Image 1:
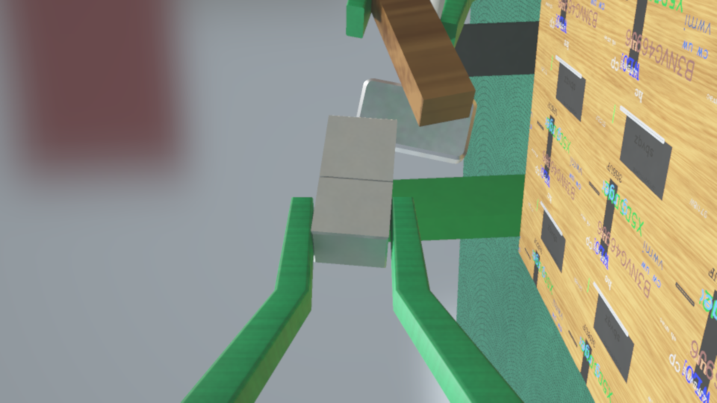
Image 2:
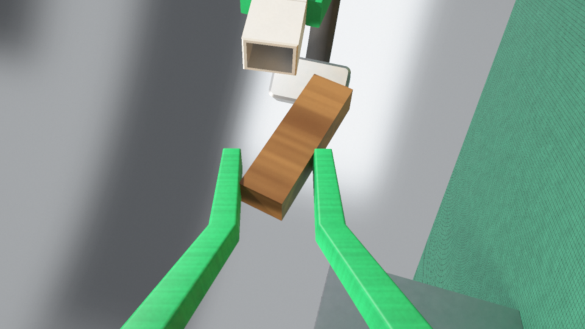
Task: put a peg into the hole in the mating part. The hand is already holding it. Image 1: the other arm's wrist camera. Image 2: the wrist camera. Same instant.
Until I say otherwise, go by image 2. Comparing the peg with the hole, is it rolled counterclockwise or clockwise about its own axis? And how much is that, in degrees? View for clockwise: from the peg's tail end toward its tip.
Counterclockwise, 1°
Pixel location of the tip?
(332, 91)
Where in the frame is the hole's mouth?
(269, 58)
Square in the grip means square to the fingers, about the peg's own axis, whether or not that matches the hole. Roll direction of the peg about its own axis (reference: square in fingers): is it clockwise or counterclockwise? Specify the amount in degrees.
0°
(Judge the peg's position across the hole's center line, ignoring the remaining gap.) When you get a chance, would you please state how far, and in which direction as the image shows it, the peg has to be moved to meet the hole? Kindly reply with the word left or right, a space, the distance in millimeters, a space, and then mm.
left 18 mm
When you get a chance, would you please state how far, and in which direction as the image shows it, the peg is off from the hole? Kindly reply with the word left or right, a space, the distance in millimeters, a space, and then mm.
right 18 mm
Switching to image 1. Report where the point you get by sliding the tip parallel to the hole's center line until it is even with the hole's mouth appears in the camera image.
(446, 116)
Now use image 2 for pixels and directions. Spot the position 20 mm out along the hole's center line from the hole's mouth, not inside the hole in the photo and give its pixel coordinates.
(256, 117)
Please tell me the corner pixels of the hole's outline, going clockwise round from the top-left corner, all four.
(246, 42), (293, 48), (291, 73), (247, 67)
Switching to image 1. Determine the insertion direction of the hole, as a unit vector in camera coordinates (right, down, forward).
[-0.09, 0.81, -0.57]
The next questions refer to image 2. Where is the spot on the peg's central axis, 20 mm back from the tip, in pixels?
(297, 144)
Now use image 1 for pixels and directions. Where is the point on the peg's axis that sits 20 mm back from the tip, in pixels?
(417, 45)
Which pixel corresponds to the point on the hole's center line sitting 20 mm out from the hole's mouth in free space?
(369, 69)
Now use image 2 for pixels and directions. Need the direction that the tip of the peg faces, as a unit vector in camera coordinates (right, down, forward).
[0.47, -0.73, 0.50]
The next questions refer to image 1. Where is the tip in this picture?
(447, 108)
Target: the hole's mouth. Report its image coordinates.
(362, 134)
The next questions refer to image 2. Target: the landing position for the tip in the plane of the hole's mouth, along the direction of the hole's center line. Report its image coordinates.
(332, 86)
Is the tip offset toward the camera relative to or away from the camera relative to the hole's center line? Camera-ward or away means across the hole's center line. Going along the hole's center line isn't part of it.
Away
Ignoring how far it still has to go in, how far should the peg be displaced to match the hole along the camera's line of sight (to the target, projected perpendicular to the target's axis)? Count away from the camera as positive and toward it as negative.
-6 mm
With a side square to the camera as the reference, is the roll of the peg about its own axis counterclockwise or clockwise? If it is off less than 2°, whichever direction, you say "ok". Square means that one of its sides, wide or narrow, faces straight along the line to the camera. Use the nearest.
Counterclockwise
